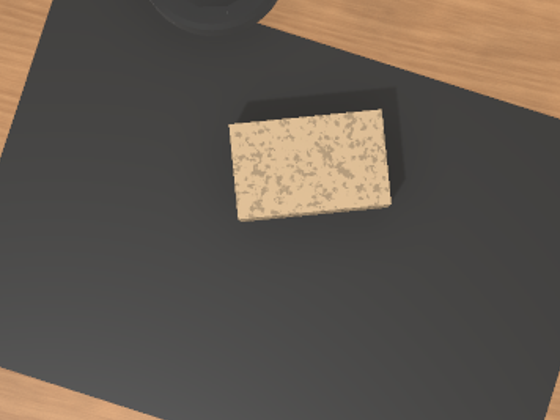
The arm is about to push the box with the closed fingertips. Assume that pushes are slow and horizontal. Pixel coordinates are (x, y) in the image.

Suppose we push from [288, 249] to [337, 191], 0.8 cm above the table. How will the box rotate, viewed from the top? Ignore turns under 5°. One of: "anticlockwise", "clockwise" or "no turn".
anticlockwise
